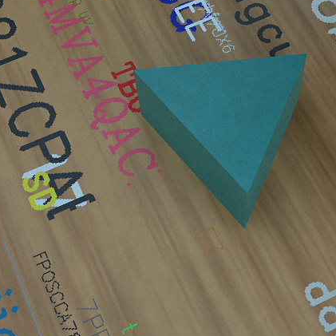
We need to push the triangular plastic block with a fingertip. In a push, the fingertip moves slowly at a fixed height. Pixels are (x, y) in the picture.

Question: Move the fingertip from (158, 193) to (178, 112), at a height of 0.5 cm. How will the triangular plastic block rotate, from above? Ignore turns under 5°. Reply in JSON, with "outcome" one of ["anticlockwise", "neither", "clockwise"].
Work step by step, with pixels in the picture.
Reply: In the picture, it goes mostly up.
The center of mass is at (228, 125). Projected to the push's height, it's at (228, 139).
The push's line passes left of the center of mass.
Pushing up, left of the center of mass, turns it clockwise.
Answer: {"outcome": "clockwise"}
